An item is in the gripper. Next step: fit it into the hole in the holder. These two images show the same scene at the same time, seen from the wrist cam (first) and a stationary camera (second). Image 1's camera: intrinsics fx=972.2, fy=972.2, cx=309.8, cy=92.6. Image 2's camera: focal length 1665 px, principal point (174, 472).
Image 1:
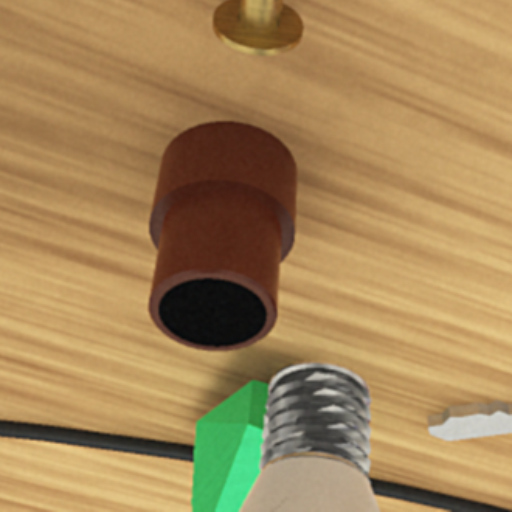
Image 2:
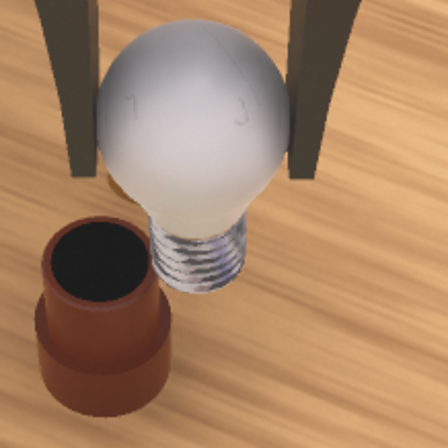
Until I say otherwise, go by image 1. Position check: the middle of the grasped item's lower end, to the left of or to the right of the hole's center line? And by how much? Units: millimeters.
Right, 15.0 mm

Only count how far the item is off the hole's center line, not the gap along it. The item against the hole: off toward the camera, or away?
away

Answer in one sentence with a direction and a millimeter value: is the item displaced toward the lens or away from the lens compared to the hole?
It is displaced 4.3 mm away from the lens.

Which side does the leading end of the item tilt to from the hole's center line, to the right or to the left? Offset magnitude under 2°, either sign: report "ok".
Right

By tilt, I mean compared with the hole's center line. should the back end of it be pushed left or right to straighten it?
right
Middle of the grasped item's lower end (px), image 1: (319, 388)
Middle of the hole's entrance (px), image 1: (212, 313)
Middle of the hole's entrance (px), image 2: (100, 261)
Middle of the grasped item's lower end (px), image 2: (198, 258)
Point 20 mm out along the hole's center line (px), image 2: (95, 176)
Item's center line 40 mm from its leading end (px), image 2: (190, 65)
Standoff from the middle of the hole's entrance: 8.0 mm
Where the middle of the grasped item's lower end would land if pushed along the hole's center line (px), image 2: (197, 290)
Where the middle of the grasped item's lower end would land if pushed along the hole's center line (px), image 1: (320, 339)
